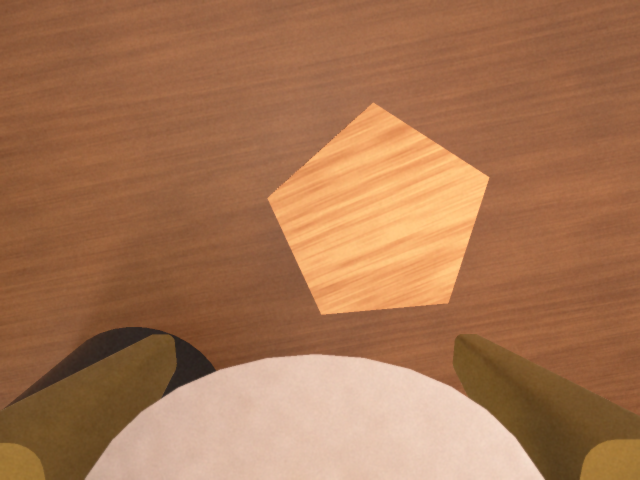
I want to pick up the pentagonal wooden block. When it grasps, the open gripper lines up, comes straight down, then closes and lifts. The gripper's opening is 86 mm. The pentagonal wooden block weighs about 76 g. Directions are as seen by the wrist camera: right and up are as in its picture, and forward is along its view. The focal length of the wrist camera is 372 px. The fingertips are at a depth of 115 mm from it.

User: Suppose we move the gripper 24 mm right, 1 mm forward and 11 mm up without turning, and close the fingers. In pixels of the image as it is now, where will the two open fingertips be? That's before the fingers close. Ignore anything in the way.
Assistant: (253, 316) and (529, 316)

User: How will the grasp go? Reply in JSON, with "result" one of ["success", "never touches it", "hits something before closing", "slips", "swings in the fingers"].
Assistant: {"result": "never touches it"}
